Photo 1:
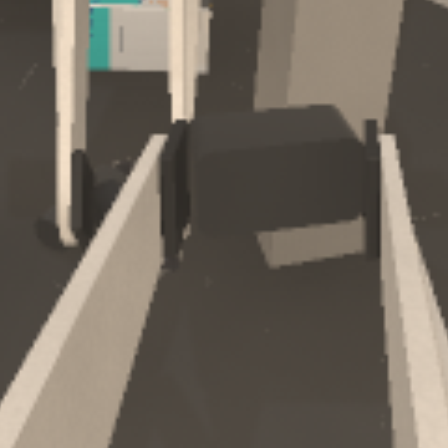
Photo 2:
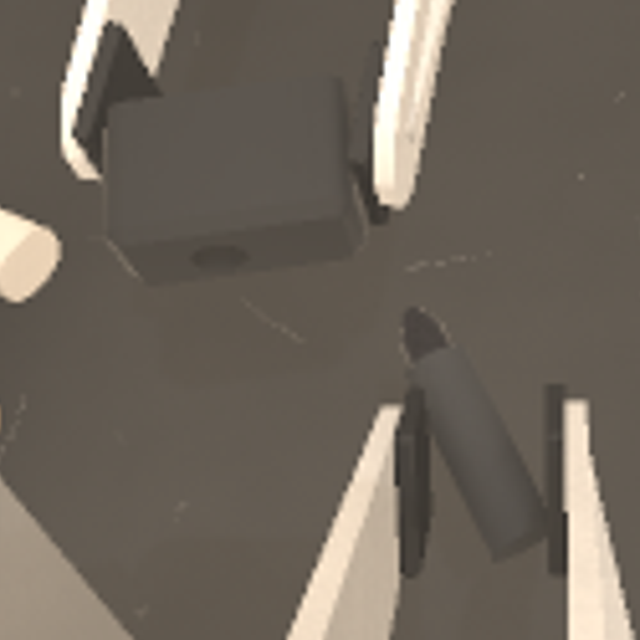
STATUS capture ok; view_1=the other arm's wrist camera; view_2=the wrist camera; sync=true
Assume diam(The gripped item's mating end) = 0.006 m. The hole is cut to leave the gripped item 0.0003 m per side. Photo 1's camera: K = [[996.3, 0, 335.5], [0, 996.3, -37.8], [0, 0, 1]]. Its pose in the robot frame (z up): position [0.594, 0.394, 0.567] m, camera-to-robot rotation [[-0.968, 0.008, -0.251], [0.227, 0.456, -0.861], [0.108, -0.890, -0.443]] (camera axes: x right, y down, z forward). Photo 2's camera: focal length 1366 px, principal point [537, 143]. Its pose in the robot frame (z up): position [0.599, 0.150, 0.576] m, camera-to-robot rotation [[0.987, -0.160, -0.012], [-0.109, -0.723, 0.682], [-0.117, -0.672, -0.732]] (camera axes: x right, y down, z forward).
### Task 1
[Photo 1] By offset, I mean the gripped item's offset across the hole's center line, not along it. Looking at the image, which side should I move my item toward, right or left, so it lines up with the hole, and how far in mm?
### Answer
Right, 24.1 mm

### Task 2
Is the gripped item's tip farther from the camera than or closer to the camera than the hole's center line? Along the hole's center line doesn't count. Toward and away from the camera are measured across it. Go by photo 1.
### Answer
farther

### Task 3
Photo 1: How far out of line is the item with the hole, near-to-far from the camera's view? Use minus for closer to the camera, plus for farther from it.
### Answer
+15.9 mm

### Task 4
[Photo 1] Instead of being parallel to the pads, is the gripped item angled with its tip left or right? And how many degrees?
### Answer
right, 26.4°

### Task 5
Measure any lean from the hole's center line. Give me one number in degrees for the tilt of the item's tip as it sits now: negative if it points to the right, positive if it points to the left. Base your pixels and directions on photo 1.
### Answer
-19.2°

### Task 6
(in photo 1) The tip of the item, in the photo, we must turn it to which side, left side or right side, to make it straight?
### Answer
left
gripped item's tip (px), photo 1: [173, 264]
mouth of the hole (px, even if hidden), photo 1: [277, 146]
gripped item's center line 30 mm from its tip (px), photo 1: [112, 208]
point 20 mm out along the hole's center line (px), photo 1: [258, 107]
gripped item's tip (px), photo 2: [410, 312]
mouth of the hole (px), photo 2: [219, 258]
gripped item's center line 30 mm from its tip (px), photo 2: [514, 524]
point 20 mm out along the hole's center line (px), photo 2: [223, 426]
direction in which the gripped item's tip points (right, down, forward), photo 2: [-0.45, -0.80, 0.40]
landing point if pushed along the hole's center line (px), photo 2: [409, 303]
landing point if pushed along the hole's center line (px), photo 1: [173, 268]

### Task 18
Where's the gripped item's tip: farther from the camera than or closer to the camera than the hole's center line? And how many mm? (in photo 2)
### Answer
farther, 18.2 mm

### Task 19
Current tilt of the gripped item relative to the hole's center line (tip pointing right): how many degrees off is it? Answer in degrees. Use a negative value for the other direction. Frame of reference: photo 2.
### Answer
-19.3

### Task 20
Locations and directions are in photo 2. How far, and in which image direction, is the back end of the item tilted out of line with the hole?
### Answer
19.3° to the right
